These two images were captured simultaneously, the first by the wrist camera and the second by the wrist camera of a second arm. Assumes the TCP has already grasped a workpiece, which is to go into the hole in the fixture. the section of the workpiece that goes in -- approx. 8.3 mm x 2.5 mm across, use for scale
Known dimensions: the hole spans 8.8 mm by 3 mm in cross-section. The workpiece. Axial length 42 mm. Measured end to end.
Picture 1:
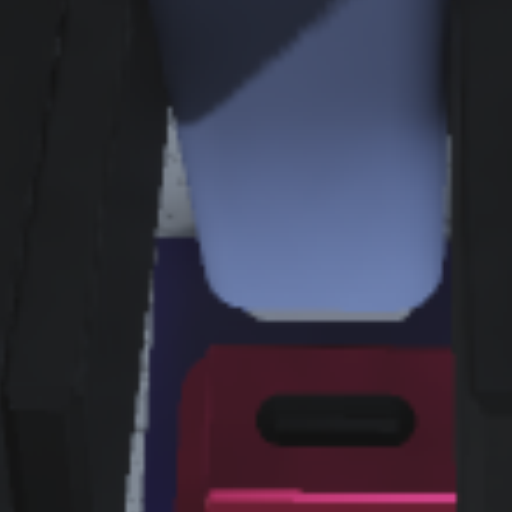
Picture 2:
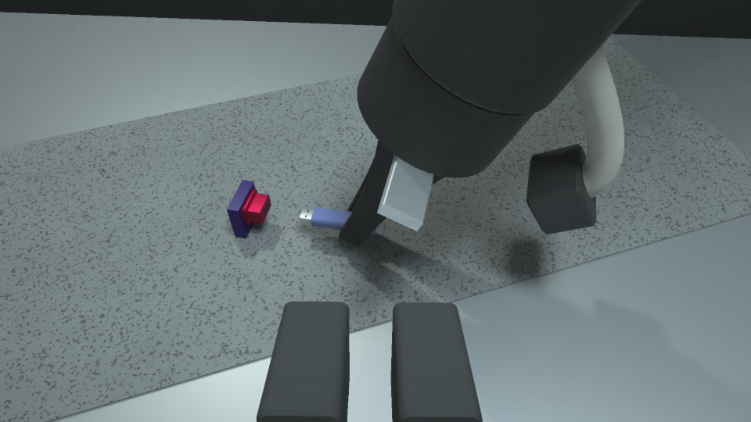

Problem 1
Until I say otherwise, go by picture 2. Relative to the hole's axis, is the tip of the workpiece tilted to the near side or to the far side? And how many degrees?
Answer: 0°

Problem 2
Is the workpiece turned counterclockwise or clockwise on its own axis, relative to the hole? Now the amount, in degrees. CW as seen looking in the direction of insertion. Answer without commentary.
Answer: 0°
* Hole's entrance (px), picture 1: [336, 420]
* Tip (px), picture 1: [328, 297]
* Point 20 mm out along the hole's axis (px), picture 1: [328, 298]
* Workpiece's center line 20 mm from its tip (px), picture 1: [314, 133]
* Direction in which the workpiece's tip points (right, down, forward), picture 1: [0.03, 0.50, 0.87]
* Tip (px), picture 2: [301, 214]
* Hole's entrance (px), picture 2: [266, 209]
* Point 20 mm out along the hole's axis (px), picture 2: [301, 214]
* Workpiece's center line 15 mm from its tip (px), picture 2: [328, 218]
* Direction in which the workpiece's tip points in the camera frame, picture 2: [-0.98, -0.14, 0.16]
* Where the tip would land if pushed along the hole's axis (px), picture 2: [266, 209]
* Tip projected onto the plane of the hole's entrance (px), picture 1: [336, 420]
